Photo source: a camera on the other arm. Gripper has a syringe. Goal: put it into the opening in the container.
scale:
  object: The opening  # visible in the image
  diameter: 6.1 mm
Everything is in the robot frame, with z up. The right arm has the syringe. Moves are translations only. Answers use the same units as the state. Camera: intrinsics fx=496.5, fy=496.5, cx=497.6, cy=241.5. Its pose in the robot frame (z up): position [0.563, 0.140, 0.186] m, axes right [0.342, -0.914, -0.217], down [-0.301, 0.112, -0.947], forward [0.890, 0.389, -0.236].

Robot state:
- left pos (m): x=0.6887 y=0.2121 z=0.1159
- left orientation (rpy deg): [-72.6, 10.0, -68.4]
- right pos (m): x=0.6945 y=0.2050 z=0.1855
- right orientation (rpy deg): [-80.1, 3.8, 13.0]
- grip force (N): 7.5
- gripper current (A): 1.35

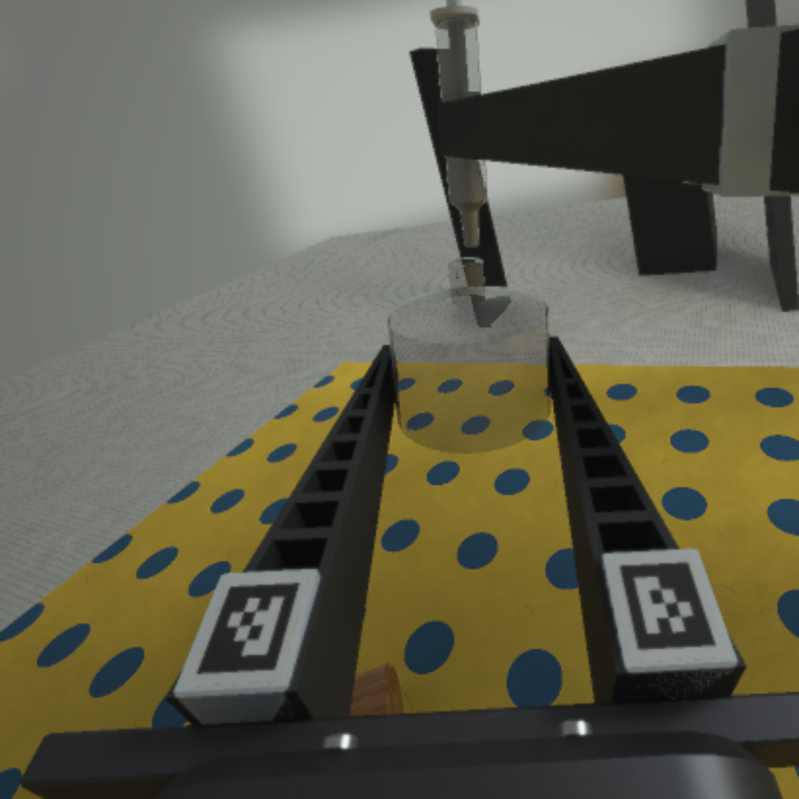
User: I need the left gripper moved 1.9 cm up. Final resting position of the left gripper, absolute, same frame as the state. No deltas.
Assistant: x=0.6887 y=0.2121 z=0.1349
